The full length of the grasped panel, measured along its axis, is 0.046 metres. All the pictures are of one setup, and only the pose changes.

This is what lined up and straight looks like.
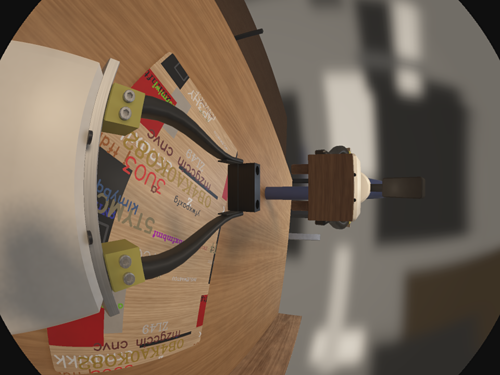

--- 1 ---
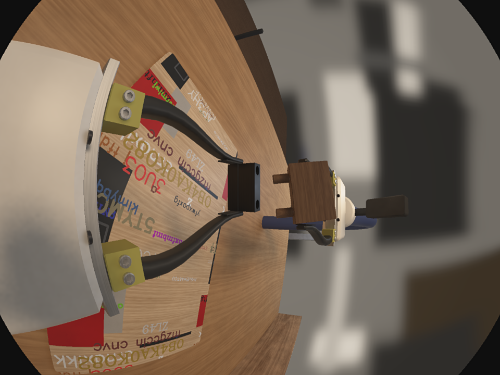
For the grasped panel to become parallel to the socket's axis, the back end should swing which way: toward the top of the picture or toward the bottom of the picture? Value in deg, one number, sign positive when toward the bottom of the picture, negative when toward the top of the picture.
+6

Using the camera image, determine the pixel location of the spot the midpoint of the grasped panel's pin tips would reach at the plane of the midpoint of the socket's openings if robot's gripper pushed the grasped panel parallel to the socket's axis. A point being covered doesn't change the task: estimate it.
(257, 195)

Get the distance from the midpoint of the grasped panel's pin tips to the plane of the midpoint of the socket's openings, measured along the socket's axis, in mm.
14 mm

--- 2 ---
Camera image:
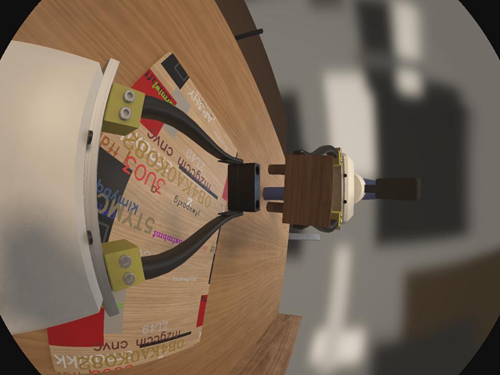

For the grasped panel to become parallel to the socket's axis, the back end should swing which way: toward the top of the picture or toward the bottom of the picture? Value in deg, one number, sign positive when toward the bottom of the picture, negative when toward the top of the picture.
-3

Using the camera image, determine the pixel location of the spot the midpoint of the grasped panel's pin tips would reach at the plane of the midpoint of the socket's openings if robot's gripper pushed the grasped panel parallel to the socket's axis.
(252, 188)

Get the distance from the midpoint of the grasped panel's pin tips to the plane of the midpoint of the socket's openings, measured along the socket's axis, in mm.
13 mm

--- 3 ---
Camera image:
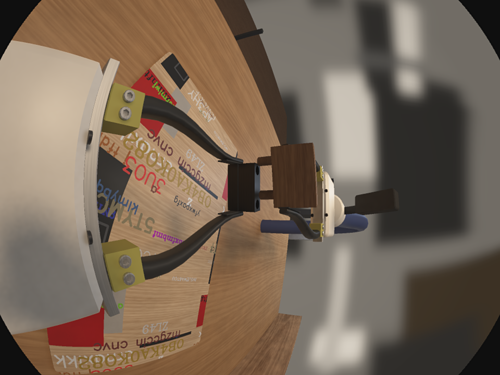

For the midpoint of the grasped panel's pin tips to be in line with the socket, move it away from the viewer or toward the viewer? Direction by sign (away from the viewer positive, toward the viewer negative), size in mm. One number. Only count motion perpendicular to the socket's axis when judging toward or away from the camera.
-2

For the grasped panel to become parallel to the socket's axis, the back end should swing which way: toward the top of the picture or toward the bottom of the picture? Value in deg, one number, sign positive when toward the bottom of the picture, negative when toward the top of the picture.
+2

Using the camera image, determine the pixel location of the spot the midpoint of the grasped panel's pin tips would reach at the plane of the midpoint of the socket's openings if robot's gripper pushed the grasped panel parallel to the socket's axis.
(258, 178)

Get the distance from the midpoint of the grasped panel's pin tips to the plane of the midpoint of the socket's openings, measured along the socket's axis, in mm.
1 mm

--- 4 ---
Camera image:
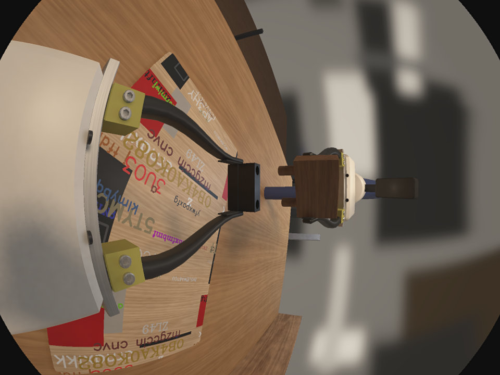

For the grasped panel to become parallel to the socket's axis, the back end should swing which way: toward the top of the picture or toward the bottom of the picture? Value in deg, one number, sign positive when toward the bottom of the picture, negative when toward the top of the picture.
0

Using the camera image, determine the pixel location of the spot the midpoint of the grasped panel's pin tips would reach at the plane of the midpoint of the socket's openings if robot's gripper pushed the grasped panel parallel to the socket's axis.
(260, 187)

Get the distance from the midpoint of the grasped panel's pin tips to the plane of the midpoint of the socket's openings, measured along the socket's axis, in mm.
18 mm

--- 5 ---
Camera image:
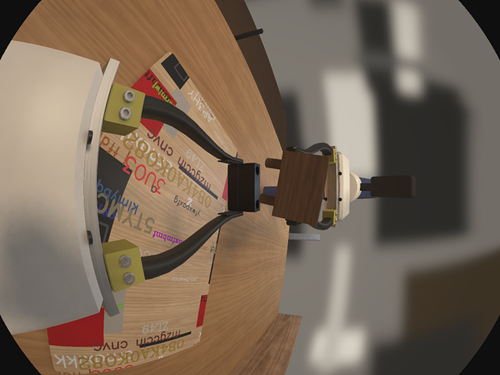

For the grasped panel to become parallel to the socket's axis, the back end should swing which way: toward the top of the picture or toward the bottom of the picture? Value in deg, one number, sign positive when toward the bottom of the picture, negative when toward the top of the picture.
-10

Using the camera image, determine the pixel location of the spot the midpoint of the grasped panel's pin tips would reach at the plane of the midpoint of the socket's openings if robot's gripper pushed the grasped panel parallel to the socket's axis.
(254, 180)

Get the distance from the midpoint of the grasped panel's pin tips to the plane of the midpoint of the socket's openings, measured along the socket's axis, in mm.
8 mm

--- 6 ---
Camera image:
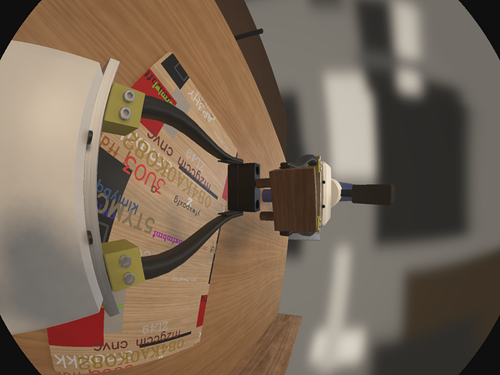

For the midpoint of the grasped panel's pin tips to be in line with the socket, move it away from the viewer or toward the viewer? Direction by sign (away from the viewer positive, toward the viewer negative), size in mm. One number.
-1

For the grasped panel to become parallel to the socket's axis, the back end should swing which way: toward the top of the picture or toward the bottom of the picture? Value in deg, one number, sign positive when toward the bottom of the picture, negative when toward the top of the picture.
+2

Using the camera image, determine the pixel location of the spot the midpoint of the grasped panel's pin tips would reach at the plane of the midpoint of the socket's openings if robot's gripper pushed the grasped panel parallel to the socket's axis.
(257, 200)

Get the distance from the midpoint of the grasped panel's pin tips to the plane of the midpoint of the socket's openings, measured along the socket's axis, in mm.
1 mm

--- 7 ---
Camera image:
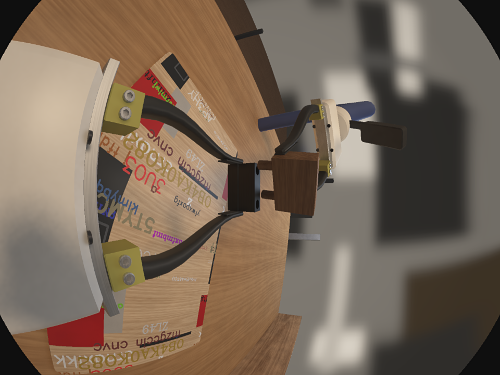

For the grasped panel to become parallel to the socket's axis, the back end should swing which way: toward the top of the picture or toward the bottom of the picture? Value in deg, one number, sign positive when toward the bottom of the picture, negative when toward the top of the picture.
-6

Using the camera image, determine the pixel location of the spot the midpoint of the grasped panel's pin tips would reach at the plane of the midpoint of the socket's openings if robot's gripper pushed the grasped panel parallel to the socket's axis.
(258, 180)

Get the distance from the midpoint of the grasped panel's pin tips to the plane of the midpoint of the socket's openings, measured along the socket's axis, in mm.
2 mm
